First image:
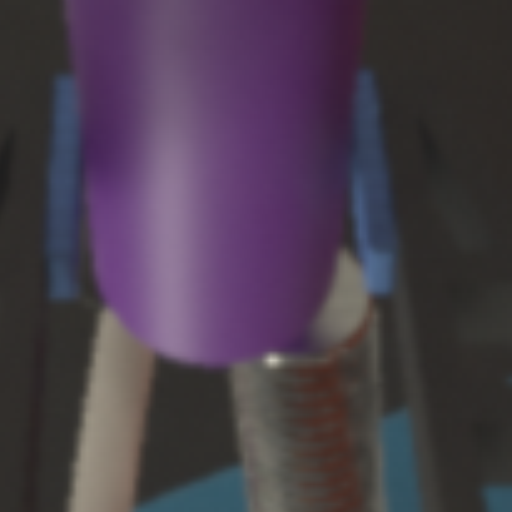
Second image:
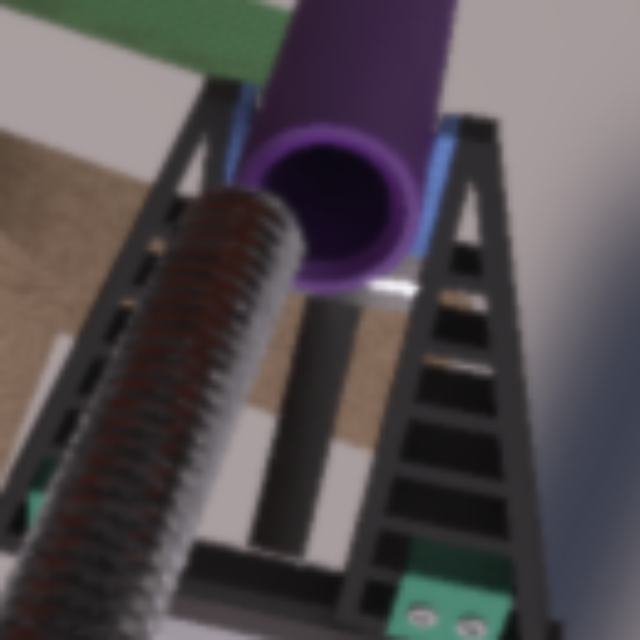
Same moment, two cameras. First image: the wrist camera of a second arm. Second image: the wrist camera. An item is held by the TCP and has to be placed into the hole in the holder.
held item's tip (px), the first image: [298, 294]
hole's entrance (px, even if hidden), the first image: [216, 250]
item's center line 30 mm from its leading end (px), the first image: [312, 460]
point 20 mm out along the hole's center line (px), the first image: [216, 345]
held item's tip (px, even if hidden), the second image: [240, 235]
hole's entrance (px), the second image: [321, 211]
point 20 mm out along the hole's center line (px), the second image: [299, 292]
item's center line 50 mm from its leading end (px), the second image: [114, 528]
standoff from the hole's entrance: 10 mm
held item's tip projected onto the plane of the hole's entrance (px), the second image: [254, 196]
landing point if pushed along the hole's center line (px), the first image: [302, 244]
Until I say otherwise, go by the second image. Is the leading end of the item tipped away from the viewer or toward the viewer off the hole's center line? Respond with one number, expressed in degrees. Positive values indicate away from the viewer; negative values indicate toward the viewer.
-10
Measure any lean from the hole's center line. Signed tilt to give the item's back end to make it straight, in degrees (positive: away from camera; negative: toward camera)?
-10°
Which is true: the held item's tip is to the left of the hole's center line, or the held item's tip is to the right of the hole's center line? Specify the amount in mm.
left, 9 mm
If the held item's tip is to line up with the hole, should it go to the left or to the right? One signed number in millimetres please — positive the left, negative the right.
-9
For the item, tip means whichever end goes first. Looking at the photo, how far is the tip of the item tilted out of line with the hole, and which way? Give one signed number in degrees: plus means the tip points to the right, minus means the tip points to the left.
3°
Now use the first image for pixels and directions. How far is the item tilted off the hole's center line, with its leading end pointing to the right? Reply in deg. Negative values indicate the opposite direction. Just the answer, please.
-5
